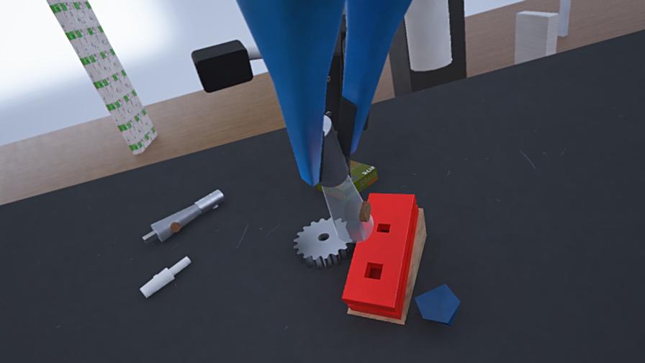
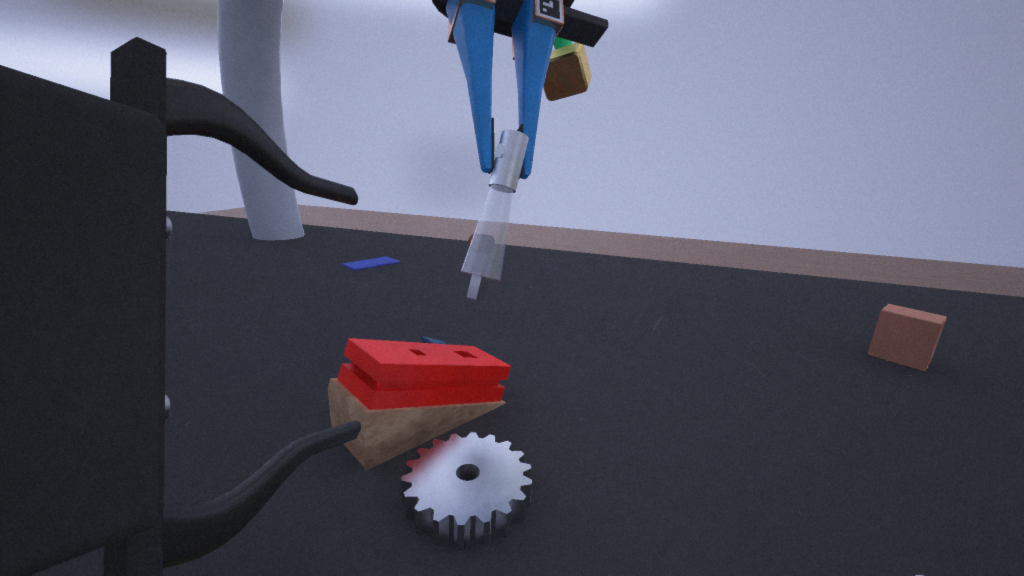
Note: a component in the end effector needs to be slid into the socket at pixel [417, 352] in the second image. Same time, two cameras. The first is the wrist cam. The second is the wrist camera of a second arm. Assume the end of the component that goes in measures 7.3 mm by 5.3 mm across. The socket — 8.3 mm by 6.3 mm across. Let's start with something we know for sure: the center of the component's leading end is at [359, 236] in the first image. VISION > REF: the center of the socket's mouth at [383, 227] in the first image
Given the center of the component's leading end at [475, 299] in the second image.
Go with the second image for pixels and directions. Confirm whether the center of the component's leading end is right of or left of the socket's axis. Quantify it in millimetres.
right, 19.8 mm

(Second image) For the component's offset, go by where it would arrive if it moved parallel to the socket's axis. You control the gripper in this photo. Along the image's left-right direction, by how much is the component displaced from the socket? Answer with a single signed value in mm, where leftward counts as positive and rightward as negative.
-19.8 mm

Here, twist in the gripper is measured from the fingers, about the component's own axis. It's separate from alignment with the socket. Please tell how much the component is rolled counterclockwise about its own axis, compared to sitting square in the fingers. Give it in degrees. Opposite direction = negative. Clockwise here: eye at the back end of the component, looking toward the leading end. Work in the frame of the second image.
26.5

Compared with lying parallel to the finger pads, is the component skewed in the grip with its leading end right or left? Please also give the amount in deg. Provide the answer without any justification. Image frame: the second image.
left, 9.7°

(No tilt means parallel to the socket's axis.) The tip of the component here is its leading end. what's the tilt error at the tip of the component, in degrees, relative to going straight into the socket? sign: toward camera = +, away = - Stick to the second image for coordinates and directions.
+5.8°

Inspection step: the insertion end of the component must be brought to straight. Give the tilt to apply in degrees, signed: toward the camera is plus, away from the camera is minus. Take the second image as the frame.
-5.8°

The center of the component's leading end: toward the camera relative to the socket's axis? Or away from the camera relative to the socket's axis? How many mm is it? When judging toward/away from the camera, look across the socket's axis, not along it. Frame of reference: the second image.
away, 13.8 mm

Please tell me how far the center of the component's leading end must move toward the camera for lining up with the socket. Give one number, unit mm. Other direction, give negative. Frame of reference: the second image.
13.8

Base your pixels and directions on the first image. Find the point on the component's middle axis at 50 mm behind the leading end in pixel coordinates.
[336, 184]

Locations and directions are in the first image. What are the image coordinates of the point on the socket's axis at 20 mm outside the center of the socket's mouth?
[375, 210]

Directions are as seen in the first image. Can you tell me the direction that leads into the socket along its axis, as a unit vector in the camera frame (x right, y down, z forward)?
[0.35, 0.62, 0.70]

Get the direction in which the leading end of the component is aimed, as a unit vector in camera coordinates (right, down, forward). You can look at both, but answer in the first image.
[0.28, 0.58, 0.77]

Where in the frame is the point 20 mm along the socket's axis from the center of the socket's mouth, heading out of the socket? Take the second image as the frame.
[429, 311]

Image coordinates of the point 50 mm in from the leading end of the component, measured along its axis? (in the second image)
[498, 203]

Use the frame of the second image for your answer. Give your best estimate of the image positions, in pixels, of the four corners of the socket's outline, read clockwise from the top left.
[407, 349], [418, 349], [428, 355], [417, 355]

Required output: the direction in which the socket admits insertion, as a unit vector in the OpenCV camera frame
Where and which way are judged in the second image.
[-0.27, 0.96, 0.07]

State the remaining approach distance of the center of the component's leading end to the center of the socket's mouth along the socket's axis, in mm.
29.9 mm

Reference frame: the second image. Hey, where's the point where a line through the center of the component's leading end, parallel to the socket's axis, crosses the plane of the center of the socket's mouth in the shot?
[459, 355]

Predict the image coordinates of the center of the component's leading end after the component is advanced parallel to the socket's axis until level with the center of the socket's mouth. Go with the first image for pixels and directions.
[372, 261]
